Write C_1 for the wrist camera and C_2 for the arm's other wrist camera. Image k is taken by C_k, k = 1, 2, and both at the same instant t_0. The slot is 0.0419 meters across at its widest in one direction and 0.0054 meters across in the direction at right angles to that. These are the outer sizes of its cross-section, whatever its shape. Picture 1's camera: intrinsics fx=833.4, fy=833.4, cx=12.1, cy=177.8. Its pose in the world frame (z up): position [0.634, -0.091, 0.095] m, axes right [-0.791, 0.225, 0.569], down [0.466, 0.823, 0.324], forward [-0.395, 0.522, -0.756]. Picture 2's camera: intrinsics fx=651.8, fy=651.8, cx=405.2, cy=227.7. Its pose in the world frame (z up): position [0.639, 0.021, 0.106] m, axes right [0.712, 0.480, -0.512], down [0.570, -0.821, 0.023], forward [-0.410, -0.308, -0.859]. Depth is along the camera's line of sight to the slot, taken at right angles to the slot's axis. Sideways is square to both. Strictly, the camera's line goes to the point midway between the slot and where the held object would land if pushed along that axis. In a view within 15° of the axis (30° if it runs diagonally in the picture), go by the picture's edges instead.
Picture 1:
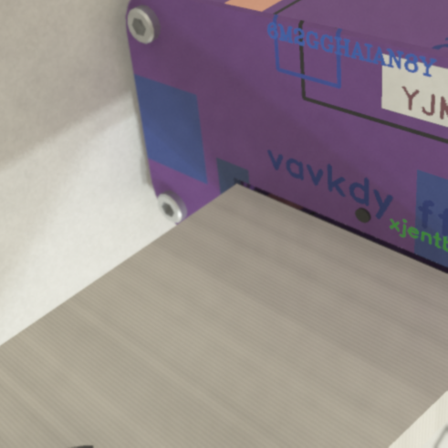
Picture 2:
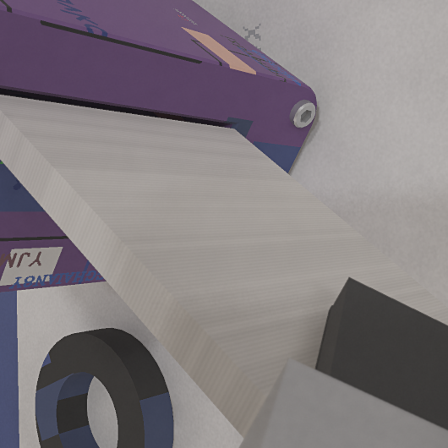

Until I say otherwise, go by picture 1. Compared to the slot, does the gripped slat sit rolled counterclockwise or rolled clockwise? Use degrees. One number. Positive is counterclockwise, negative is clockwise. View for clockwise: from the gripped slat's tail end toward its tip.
0
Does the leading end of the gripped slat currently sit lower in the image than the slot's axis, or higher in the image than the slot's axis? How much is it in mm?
0.1 mm higher
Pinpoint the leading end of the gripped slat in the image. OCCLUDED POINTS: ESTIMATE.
[363, 251]
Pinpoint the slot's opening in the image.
[364, 252]
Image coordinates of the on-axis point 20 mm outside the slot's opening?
[260, 336]
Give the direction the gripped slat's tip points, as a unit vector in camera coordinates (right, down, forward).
[0.79, -0.47, 0.39]
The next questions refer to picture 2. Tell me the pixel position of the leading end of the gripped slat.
[125, 127]
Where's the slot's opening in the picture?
[125, 125]
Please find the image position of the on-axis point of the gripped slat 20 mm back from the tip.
[203, 201]
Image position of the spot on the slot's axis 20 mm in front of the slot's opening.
[202, 199]
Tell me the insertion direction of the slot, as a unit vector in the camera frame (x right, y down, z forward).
[-0.71, -0.57, 0.41]
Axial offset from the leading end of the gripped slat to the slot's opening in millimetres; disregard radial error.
0.2 mm
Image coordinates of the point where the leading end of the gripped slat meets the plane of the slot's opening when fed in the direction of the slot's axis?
[124, 127]
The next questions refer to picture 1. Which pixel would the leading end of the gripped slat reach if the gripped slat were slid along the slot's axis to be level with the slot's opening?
[364, 251]
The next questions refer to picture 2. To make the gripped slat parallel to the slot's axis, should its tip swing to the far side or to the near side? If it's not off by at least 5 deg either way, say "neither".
neither
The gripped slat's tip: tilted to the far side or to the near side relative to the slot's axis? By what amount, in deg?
0 deg
